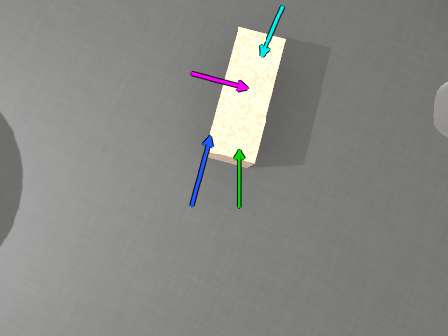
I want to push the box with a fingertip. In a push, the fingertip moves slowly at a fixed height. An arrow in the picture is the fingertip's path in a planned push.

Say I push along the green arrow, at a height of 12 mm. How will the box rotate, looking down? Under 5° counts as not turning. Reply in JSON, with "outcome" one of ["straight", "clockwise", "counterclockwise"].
{"outcome": "straight"}
